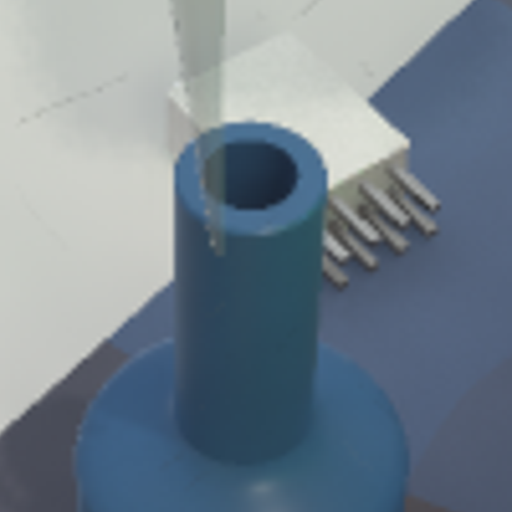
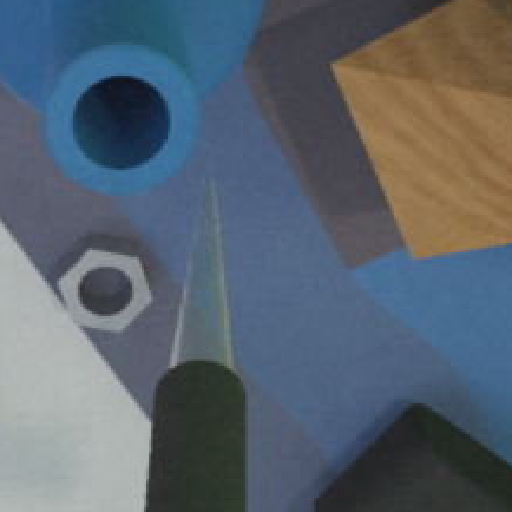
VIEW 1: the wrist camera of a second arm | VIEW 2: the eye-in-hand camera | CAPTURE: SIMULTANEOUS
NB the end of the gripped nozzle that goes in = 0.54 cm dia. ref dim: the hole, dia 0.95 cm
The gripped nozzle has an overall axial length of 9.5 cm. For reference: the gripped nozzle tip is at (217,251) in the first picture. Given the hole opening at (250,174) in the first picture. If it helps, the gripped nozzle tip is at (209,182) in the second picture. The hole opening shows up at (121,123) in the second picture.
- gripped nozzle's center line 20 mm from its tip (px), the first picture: (205,100)
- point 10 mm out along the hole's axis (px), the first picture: (252,105)
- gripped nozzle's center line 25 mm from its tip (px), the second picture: (203,307)
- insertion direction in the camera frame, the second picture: [0.03, -0.54, 0.84]
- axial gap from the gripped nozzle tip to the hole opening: 0 mm
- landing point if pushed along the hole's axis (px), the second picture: (208,182)
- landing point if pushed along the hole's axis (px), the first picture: (217,252)
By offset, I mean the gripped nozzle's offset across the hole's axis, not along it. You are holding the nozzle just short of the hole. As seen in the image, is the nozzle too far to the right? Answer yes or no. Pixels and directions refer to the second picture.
Yes
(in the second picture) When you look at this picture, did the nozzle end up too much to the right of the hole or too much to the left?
right
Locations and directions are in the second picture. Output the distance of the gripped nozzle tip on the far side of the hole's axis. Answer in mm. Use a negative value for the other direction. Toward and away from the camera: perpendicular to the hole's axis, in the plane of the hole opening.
7
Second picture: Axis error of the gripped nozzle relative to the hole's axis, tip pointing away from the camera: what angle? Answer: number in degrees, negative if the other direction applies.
-2
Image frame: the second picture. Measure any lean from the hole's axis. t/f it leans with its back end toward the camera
false
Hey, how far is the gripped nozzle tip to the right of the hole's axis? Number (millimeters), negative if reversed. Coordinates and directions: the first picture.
-3
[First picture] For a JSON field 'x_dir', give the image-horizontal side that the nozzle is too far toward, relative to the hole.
left
